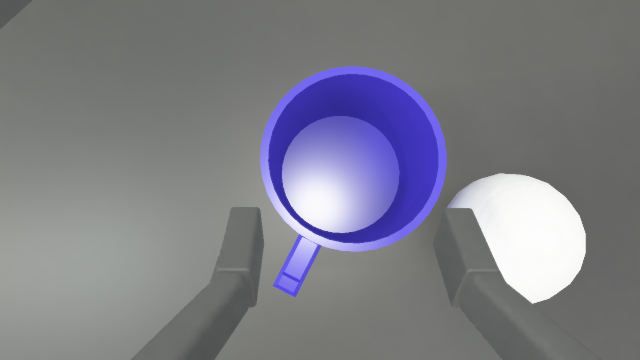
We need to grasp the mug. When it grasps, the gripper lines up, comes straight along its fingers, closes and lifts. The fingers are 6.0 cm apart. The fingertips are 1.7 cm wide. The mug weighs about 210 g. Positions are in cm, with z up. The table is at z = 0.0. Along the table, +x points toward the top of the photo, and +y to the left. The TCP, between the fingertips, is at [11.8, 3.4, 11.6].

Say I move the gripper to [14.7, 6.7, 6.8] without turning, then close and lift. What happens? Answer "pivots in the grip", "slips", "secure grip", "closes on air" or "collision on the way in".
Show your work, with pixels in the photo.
Open fingertips: [205, 158] and [332, 159]
Their height above the table: 6.8 cm
Way in: clear.
The fingers overlap it by 2.5 cm from their tips.
Width at the pads: 1.0 cm
Once gripped, the pads press on it about 10° from head-on.
Weight: about 210 g
Center of mass: [340, 177]
The pads can hold that.
Answer: secure grip

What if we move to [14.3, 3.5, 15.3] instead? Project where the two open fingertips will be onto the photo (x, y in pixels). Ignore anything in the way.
[239, 130] and [478, 132]

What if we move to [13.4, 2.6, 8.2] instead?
[291, 186] and [428, 187]

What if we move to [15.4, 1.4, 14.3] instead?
[323, 100] and [535, 103]

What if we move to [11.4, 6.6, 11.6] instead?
[166, 237] and [343, 238]

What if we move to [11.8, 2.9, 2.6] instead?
[290, 219] and [393, 220]

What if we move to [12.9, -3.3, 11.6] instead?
[456, 193] and [626, 194]
